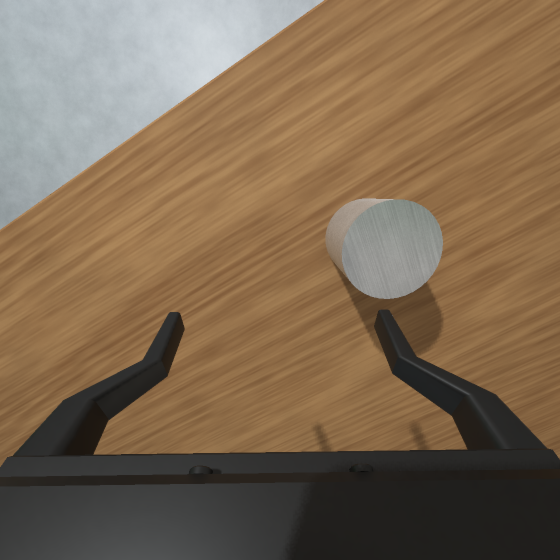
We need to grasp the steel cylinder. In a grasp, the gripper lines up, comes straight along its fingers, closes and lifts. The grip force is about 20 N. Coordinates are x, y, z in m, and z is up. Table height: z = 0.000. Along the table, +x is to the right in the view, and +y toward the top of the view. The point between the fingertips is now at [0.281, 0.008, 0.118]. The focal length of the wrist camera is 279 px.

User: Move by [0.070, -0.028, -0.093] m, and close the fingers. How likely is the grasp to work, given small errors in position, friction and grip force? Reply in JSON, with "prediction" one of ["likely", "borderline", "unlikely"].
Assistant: {"prediction": "unlikely"}

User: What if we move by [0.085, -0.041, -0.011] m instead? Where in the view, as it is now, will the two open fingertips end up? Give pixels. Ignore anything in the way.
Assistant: [372, 387] and [532, 385]

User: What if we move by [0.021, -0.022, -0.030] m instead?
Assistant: [244, 335] and [392, 334]
